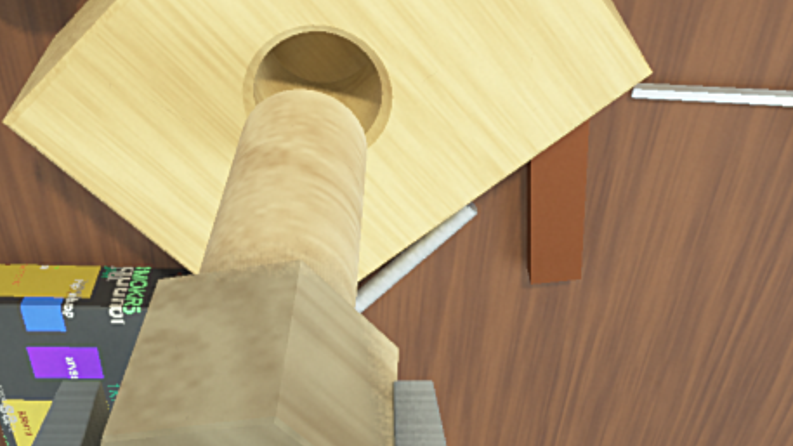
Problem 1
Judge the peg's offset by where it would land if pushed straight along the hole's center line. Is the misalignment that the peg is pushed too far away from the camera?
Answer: Yes
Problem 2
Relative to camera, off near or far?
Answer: Far
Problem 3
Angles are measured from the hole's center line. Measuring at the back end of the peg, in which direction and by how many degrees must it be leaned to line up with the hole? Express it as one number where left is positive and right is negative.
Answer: -3°
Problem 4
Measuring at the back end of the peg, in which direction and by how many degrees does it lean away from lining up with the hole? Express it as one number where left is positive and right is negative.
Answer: +3°
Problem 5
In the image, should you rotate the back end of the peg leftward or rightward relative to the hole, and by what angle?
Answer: Rightward, 3°
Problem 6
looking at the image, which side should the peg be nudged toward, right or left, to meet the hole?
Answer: right
